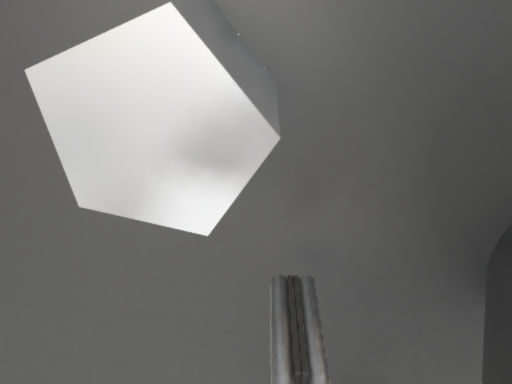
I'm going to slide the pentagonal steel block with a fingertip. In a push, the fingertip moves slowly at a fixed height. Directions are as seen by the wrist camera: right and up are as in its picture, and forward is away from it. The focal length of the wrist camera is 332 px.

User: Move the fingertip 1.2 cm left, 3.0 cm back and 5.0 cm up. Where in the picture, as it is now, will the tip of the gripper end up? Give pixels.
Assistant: (252, 114)

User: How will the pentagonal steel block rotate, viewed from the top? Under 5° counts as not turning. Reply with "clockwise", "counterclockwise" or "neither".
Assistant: counterclockwise

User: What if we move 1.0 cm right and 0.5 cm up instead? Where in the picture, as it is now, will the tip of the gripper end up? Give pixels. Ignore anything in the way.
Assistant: (321, 275)
